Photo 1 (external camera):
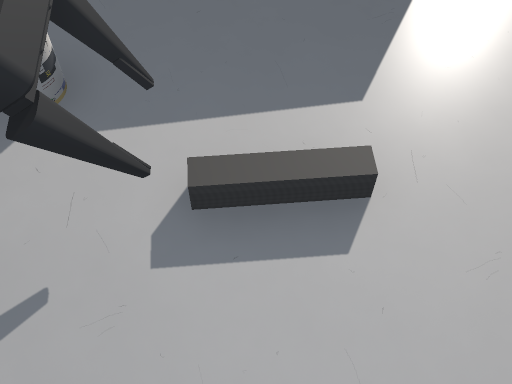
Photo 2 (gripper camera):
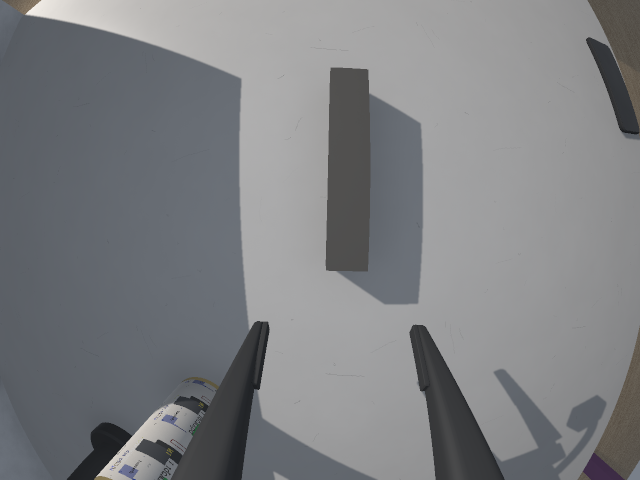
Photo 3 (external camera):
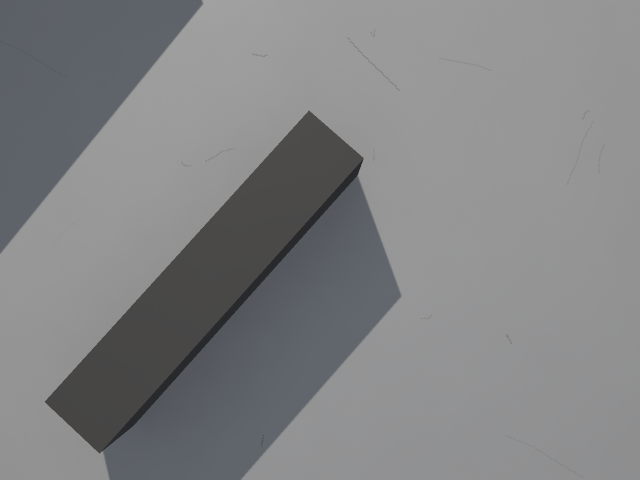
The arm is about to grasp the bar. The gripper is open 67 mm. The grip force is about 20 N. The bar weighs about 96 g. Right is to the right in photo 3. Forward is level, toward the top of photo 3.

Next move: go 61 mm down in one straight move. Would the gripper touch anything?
No.
